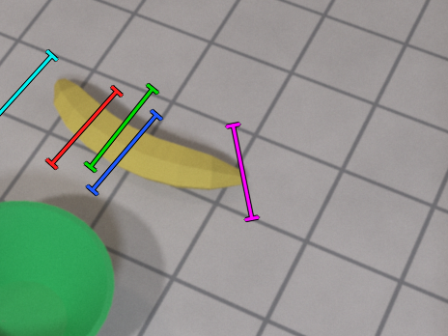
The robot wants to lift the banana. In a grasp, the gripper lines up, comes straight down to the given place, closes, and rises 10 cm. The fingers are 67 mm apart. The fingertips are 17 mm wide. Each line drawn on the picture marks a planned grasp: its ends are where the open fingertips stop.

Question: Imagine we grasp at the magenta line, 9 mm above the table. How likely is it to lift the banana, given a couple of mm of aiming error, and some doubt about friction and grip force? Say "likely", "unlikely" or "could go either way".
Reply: unlikely
